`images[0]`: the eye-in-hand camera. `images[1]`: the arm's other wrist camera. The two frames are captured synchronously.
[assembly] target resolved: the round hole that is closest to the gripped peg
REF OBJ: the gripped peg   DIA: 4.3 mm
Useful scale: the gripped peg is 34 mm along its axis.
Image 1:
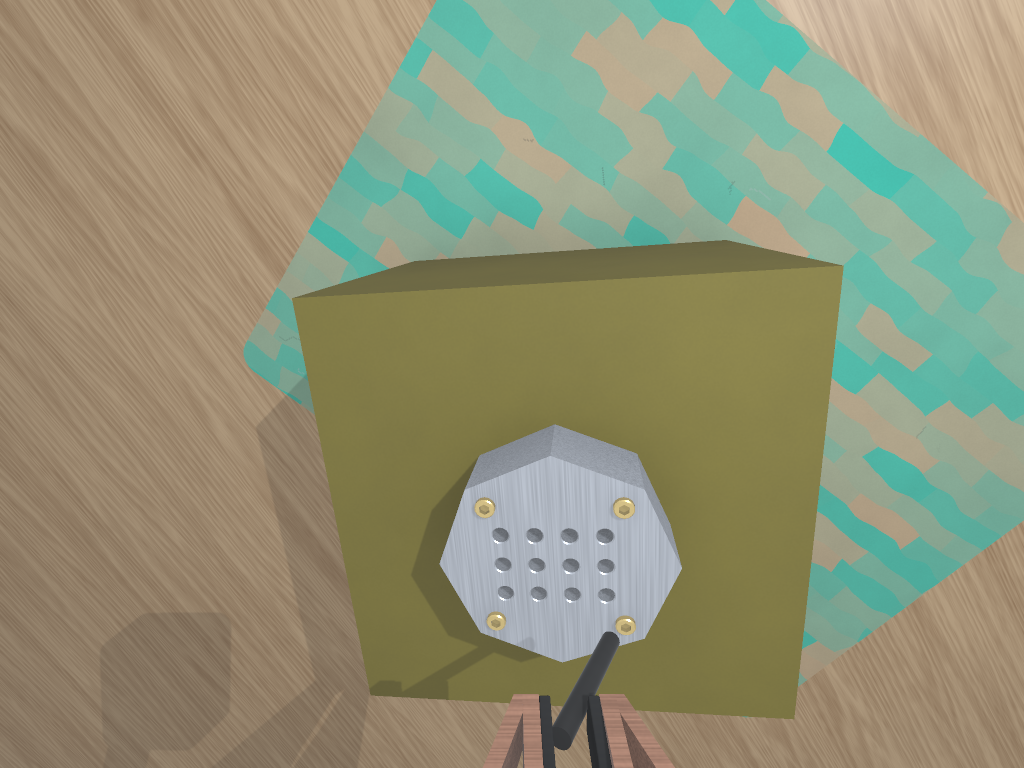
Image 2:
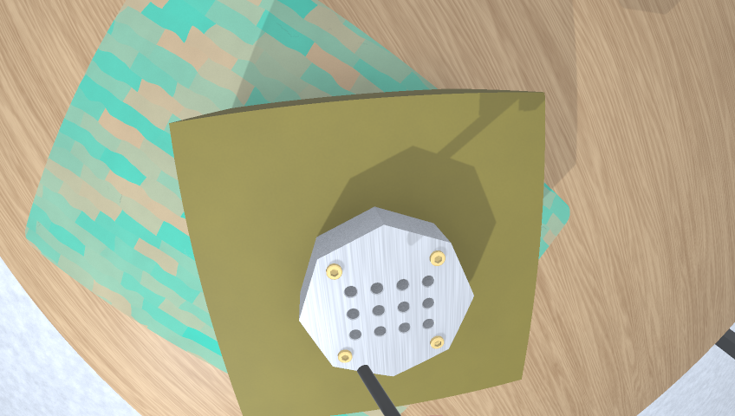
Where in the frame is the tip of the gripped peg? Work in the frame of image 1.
(610, 640)

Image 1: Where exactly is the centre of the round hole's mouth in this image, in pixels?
(605, 567)

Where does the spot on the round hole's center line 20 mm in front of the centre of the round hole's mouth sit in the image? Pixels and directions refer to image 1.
(608, 616)

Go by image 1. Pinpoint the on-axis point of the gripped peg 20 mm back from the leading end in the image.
(584, 692)

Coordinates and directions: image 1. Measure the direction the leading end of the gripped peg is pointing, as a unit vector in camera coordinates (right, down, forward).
[0.44, -0.10, 0.89]

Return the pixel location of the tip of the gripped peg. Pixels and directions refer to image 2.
(363, 369)

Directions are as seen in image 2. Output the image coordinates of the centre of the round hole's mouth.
(353, 314)

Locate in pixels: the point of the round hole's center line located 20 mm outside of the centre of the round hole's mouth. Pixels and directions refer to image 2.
(358, 343)

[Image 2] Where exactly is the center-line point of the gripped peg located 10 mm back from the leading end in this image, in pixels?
(376, 390)

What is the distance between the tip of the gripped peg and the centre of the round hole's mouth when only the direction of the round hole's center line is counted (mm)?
31.0

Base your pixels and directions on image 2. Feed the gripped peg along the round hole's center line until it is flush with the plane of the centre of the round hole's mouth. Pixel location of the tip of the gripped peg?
(353, 319)

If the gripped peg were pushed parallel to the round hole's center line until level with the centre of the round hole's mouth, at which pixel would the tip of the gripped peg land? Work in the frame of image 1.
(606, 559)

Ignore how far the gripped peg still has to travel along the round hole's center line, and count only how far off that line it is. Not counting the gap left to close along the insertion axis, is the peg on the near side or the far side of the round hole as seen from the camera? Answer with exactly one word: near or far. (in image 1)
near

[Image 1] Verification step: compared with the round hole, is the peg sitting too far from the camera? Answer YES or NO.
NO

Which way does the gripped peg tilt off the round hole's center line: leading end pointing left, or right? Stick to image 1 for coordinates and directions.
right

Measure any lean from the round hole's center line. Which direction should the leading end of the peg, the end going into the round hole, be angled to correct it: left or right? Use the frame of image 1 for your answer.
left

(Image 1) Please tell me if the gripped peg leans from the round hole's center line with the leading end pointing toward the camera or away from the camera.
away
